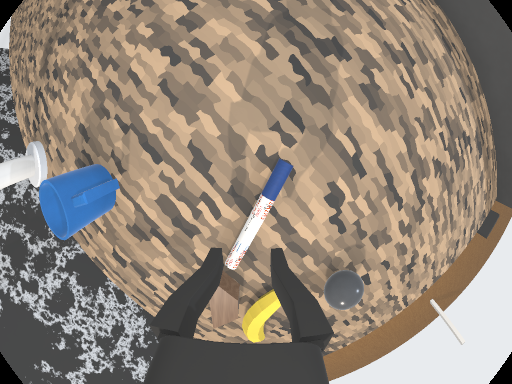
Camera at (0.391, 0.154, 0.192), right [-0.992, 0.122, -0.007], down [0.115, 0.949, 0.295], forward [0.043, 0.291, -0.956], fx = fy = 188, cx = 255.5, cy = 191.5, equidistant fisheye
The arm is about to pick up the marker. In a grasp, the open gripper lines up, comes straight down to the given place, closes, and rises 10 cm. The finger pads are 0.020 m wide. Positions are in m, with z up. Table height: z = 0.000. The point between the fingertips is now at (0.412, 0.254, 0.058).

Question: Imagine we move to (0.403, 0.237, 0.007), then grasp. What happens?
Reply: It's held firmly, and lifts cleanly.

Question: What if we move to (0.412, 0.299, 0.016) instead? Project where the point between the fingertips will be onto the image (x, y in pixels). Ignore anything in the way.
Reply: (253, 266)

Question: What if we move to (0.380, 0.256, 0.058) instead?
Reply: (283, 255)
